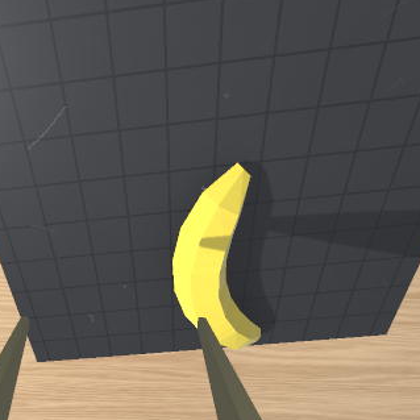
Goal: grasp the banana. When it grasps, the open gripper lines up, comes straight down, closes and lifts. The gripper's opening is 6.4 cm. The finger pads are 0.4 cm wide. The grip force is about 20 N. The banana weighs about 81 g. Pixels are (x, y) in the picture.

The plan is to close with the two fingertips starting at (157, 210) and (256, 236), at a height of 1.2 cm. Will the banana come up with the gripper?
Yes
